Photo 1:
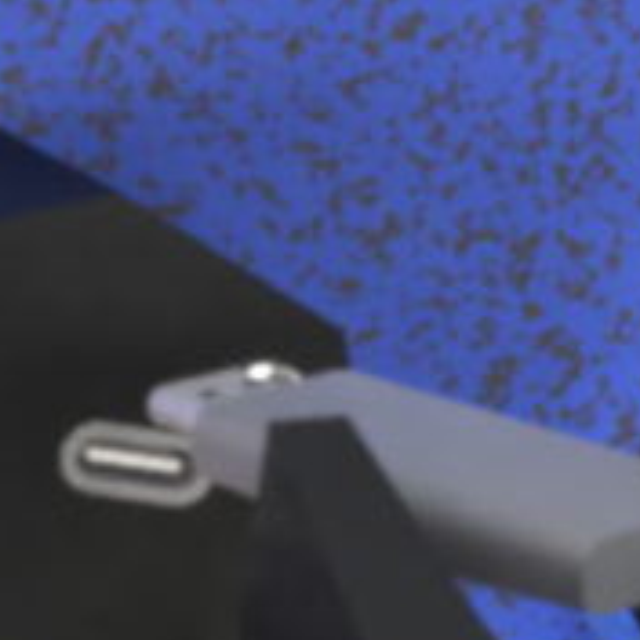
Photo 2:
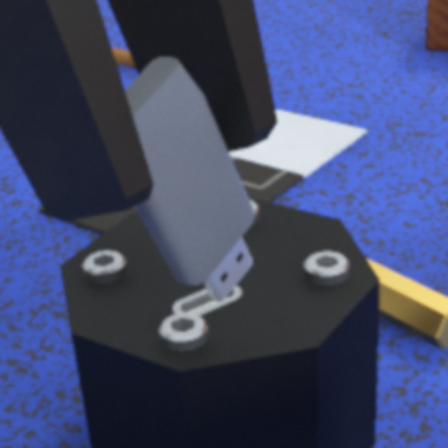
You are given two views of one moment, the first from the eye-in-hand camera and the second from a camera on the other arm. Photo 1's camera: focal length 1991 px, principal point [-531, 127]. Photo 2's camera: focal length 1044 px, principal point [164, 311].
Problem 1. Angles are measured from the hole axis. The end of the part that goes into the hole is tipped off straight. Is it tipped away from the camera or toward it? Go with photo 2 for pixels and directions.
away
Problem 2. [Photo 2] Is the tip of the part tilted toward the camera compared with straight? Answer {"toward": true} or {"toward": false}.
{"toward": false}
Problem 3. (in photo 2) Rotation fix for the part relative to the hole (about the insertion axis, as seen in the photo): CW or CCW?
CW
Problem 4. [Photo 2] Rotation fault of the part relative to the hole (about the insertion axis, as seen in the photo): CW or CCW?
CCW
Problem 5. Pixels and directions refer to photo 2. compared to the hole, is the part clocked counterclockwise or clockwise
counterclockwise
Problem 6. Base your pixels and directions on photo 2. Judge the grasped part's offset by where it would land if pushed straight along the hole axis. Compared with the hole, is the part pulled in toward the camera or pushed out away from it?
Pulled in
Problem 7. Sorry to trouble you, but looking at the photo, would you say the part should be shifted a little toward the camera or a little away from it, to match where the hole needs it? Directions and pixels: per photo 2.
away
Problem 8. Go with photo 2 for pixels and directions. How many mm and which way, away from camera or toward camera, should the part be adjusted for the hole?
6.1 mm away from the camera.
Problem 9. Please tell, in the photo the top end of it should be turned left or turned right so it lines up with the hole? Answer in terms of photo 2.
right
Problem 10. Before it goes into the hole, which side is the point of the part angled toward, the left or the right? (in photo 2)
It's angled toward the right.
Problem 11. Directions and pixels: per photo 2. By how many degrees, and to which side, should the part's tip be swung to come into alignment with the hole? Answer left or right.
16 degrees, left
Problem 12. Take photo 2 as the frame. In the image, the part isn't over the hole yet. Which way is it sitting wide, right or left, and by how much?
Right, 3.7 mm
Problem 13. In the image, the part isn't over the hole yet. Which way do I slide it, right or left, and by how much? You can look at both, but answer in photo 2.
Left, 3.7 mm
